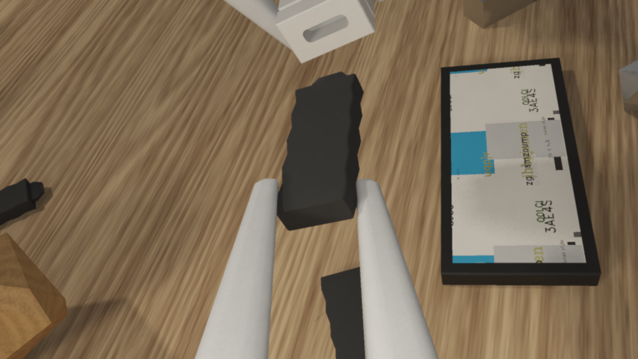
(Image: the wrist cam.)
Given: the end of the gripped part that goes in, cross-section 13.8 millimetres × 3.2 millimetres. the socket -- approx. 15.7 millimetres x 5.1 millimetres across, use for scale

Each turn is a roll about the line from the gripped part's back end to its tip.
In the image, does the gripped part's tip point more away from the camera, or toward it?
away
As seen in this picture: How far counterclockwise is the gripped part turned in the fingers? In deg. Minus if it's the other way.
23
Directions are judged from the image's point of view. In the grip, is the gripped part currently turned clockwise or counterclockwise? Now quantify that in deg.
counterclockwise, 23 degrees
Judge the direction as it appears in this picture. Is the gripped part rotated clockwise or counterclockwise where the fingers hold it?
counterclockwise
